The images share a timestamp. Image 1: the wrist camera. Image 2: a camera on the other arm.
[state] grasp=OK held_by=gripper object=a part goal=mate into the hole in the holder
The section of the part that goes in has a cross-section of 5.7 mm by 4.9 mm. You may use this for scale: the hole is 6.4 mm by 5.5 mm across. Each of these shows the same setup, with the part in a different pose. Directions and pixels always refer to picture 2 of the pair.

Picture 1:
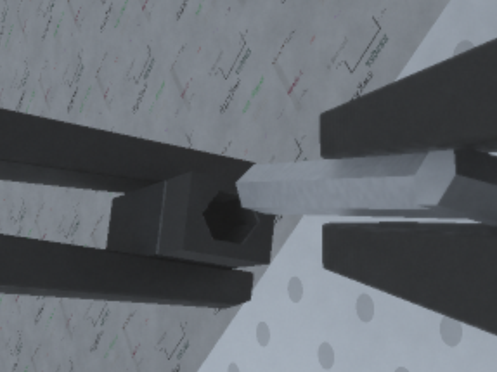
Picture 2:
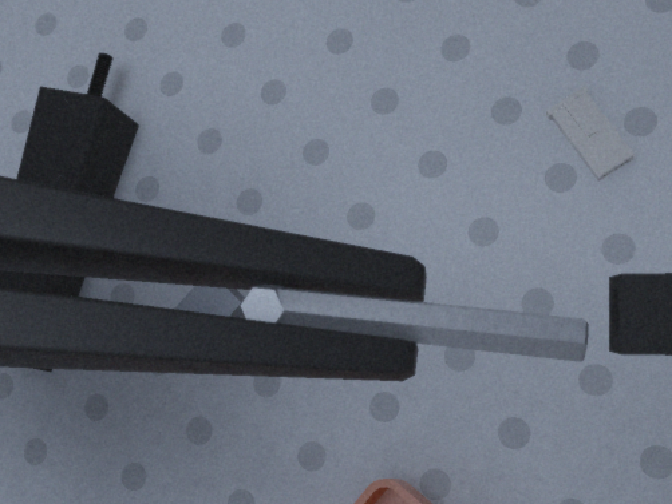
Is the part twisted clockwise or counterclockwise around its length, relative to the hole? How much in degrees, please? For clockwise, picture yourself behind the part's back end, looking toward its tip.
6° clockwise
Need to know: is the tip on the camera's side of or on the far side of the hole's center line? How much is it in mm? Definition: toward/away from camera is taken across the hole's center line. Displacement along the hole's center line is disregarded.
1.5 mm to the far side
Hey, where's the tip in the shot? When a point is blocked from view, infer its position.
(585, 340)

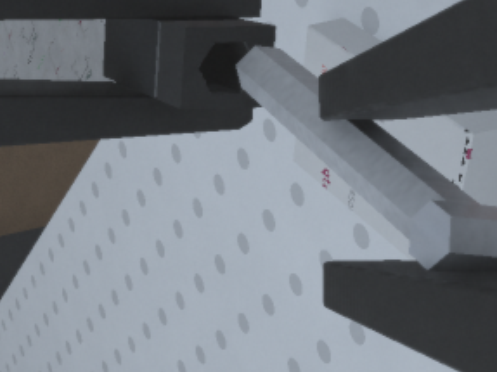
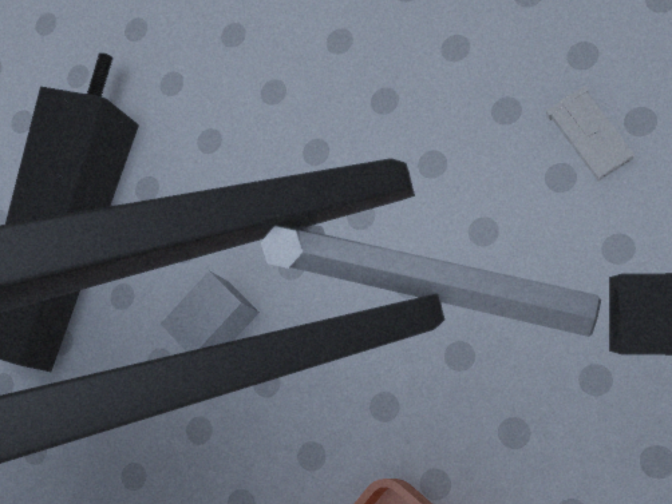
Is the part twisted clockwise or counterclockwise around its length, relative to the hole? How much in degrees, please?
8° clockwise
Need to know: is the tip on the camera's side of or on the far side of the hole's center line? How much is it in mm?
2.7 mm to the far side
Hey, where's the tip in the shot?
(596, 316)

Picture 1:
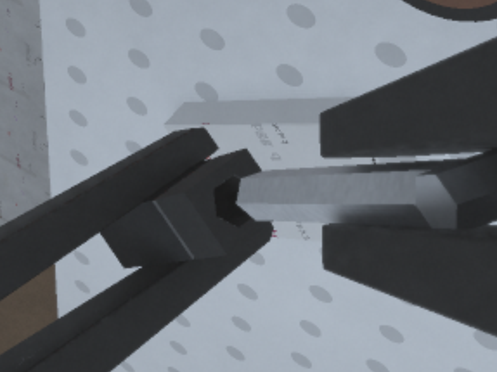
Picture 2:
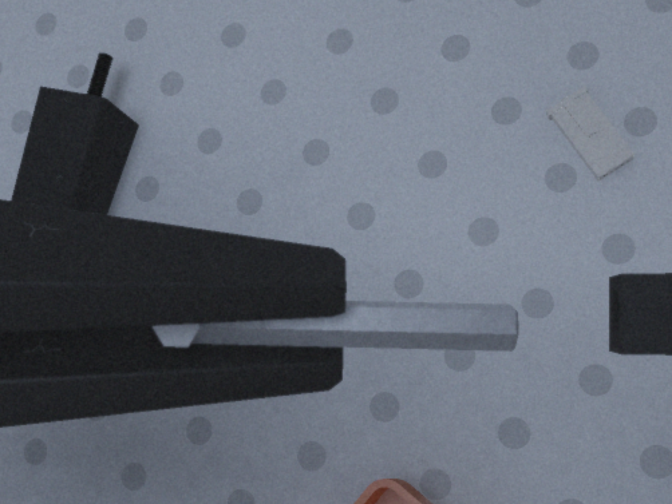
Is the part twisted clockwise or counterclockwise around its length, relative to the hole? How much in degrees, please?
15° clockwise
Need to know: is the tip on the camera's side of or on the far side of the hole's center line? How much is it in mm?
3.6 mm to the camera's side
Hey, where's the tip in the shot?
(514, 327)

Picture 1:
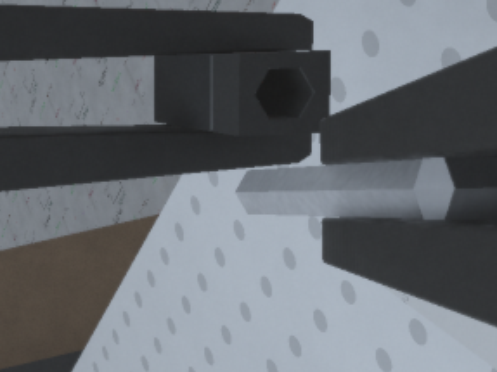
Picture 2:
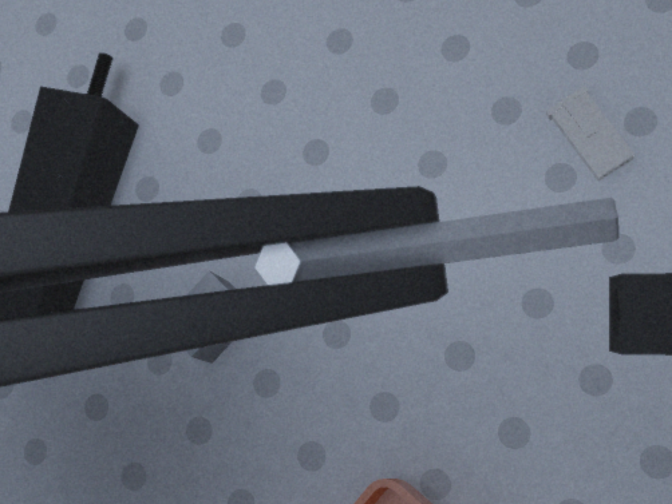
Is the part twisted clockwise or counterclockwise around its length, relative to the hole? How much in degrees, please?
2° clockwise
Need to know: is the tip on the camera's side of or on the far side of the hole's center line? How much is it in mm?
2.4 mm to the camera's side
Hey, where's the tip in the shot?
(615, 219)

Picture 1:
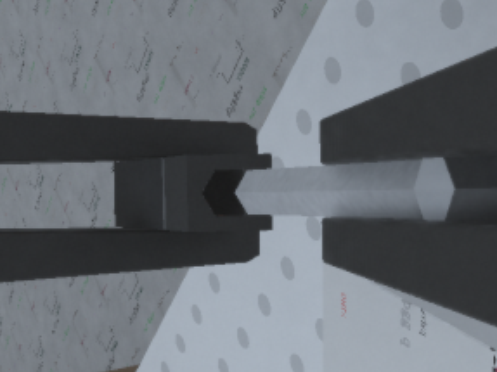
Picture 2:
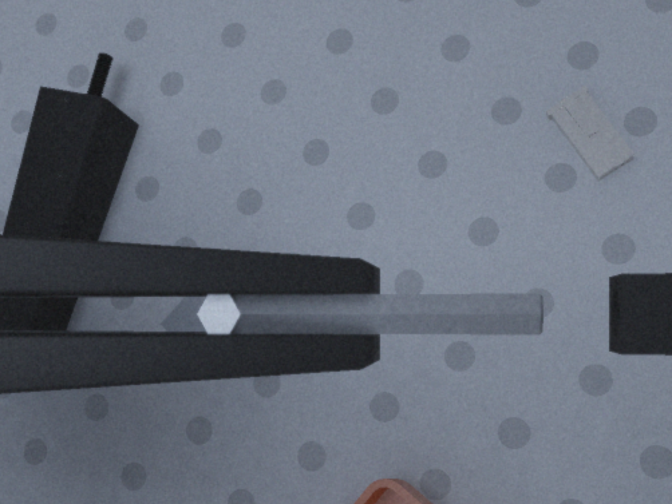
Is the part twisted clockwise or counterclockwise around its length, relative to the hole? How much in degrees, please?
0°
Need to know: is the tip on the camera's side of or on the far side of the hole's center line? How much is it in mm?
0.0 mm
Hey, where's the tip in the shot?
(542, 314)

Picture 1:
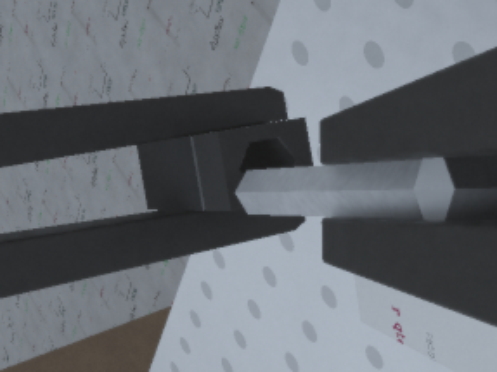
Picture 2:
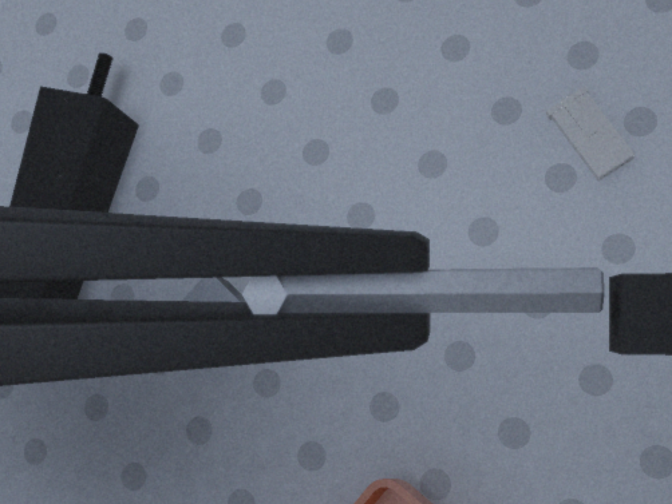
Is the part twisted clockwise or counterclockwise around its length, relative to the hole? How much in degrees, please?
9° clockwise
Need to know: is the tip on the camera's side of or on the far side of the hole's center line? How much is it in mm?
2.3 mm to the camera's side
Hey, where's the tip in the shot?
(601, 289)
